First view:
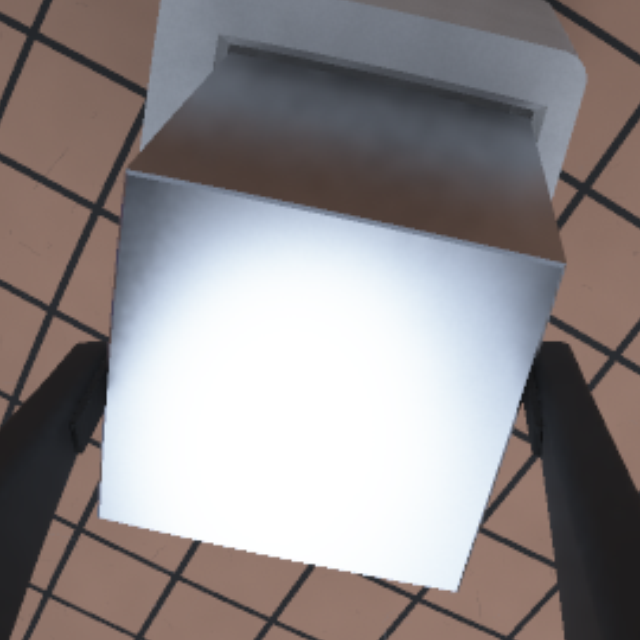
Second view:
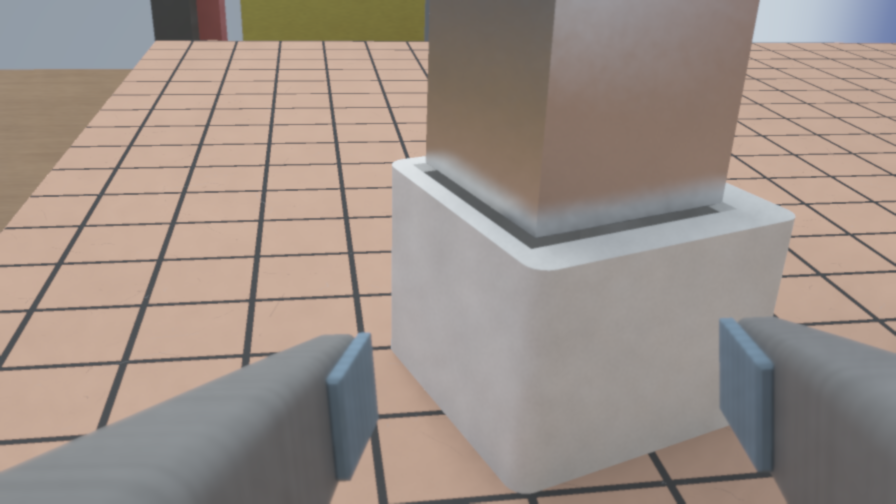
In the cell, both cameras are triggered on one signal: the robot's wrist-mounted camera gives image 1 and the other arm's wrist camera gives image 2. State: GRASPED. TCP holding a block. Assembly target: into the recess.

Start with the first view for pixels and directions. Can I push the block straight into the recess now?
Yes. It's lined up and straight, so push it straight in.
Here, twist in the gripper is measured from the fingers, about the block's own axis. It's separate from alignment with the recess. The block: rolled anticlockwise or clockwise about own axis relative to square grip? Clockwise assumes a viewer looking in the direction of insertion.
clockwise
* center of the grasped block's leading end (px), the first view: [349, 221]
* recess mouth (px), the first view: [349, 219]
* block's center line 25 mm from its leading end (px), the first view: [337, 273]
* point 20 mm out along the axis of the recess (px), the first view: [340, 260]
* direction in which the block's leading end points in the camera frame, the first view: [0.03, -0.49, 0.87]
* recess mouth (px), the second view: [566, 185]
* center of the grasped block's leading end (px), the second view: [566, 182]
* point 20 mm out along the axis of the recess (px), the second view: [573, 115]
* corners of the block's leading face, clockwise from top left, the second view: [425, 163], [589, 141], [721, 204], [535, 239]
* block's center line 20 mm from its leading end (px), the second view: [573, 112]
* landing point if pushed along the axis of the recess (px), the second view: [566, 185]
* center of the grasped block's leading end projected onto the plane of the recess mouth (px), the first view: [350, 219]
